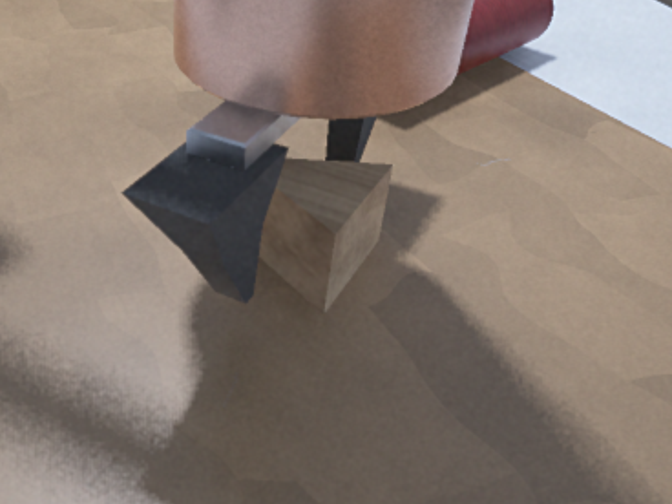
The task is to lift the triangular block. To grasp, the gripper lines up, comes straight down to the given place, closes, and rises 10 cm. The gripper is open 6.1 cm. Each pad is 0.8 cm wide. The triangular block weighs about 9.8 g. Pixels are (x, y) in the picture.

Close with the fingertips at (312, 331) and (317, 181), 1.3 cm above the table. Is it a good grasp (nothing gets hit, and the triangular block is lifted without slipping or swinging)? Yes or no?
Yes
